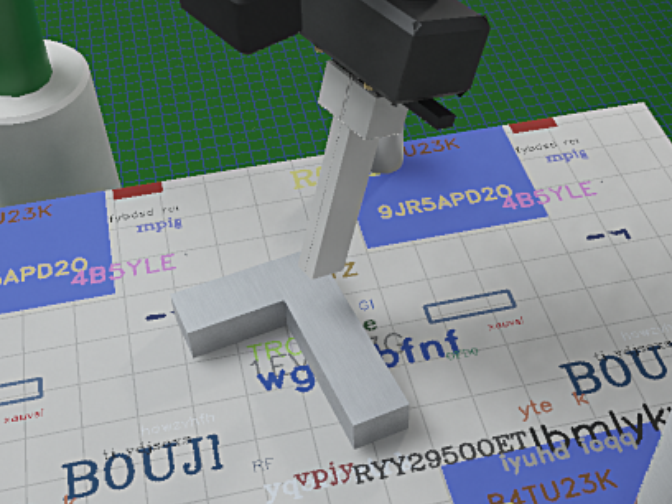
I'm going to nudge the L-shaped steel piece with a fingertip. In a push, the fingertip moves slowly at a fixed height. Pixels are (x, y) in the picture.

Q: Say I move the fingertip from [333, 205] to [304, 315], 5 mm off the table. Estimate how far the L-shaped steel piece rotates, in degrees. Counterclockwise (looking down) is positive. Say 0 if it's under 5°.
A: 0
